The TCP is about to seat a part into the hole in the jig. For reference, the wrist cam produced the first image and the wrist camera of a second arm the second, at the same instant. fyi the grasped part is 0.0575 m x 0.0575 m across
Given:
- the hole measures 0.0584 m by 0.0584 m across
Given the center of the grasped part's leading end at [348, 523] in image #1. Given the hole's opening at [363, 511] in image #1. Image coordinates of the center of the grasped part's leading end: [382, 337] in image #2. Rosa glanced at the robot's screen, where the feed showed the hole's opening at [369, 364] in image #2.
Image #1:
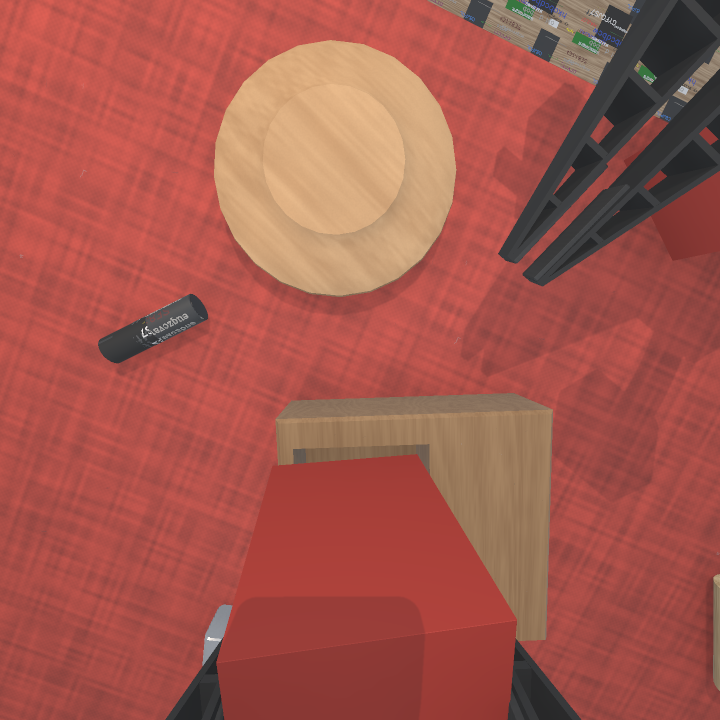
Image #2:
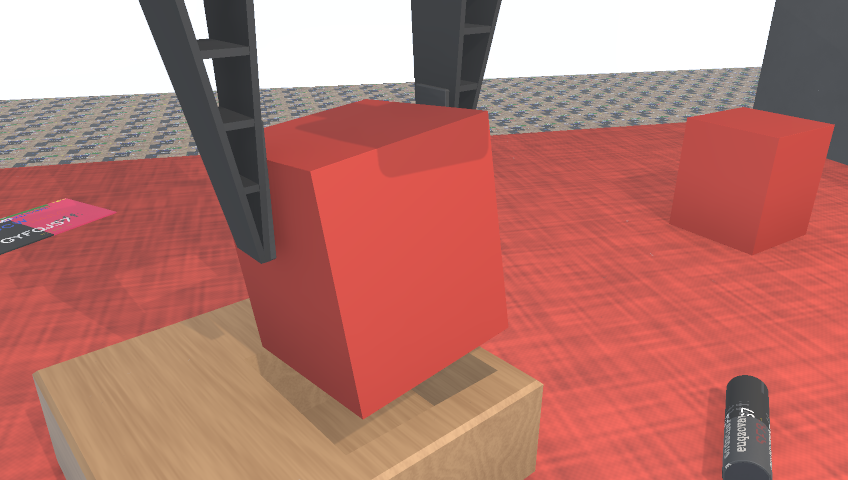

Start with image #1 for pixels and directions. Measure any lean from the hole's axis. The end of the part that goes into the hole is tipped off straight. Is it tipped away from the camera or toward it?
toward
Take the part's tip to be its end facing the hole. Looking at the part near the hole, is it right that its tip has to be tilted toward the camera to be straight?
No
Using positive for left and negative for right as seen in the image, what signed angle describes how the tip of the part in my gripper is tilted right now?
5.8°
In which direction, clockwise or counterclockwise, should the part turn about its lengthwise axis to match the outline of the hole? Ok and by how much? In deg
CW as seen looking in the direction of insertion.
0.0°
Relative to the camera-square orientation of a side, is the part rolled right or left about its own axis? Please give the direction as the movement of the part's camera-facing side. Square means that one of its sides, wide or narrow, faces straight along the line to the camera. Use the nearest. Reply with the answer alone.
right
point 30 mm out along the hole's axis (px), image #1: [365, 560]
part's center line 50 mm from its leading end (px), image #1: [364, 652]
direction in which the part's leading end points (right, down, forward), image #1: [-0.12, -0.19, 0.97]
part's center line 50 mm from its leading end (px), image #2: [355, 192]
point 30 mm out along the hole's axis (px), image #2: [366, 281]
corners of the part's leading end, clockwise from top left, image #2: [262, 346], [396, 280], [508, 327], [363, 419]
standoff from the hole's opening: 7 mm
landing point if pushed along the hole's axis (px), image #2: [383, 356]
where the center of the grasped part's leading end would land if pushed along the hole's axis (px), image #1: [349, 513]
